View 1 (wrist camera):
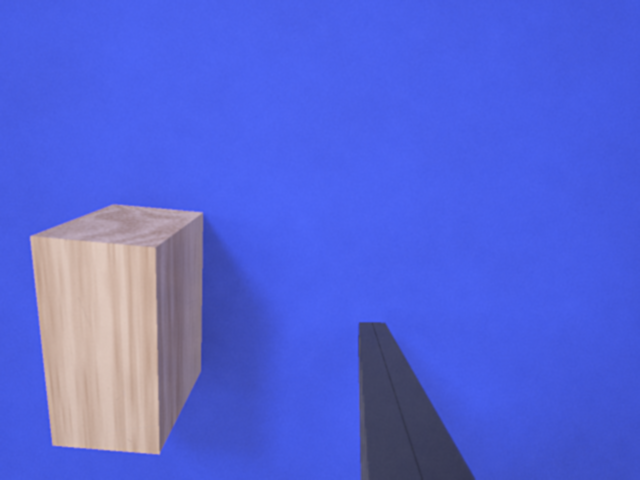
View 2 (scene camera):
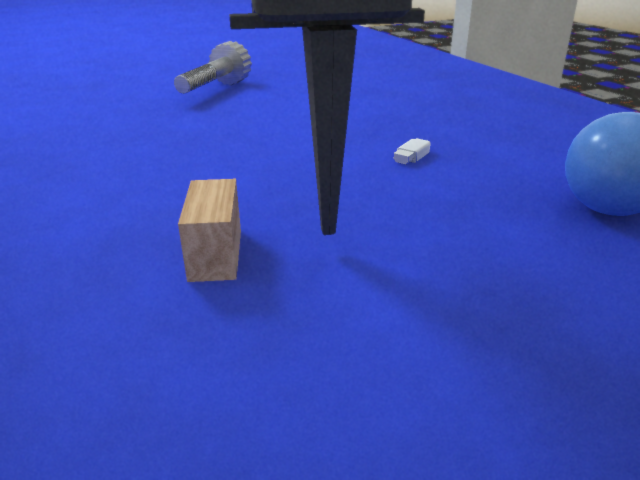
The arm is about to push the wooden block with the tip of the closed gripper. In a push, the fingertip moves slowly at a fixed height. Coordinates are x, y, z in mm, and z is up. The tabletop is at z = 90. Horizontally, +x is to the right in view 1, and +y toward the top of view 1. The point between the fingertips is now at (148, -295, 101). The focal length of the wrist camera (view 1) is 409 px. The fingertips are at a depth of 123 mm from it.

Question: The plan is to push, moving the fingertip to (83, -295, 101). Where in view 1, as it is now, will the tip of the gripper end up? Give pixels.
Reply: (155, 328)

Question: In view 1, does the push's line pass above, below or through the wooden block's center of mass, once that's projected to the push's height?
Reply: Below it

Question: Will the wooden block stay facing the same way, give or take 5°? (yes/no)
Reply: no

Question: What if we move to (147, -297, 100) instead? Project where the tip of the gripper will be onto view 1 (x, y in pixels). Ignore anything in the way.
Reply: (366, 335)
